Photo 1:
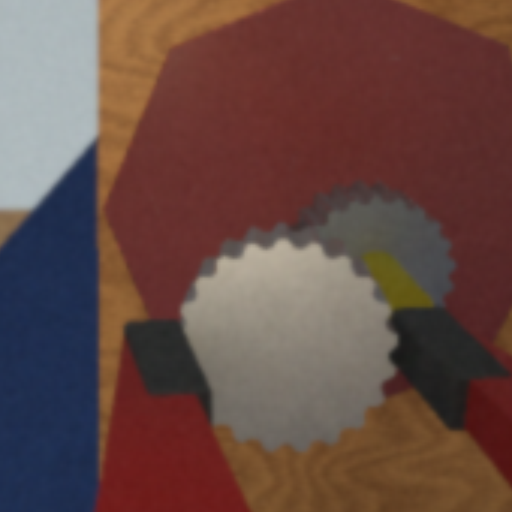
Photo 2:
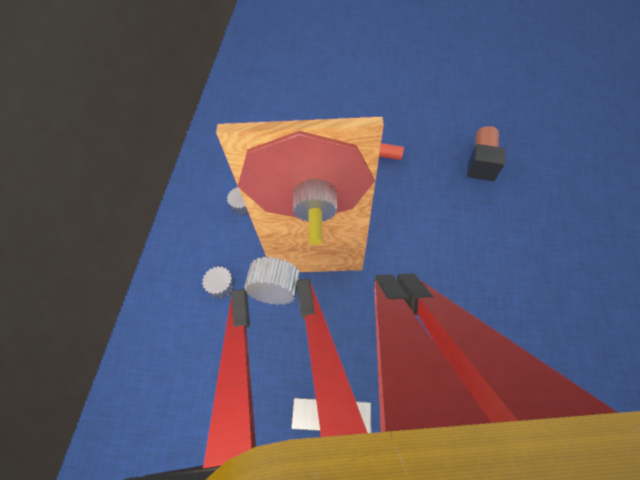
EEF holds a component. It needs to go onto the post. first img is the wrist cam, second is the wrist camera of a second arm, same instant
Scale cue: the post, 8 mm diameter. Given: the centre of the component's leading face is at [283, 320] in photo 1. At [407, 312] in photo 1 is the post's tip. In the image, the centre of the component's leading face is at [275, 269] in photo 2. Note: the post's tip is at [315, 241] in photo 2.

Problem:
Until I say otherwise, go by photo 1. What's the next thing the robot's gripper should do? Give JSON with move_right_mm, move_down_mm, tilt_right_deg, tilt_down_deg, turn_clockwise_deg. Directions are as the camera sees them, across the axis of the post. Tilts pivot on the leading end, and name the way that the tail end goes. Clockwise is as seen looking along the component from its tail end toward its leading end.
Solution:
{"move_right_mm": 21.4, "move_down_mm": 4.7, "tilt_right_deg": 8, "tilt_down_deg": 6, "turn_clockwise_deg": 0}
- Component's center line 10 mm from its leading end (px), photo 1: [284, 338]
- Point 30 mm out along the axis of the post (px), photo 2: [315, 291]
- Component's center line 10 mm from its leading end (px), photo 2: [271, 286]
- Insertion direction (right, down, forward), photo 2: [-0.01, -0.88, 0.47]
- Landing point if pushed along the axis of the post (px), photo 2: [276, 238]
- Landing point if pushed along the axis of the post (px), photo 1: [264, 280]
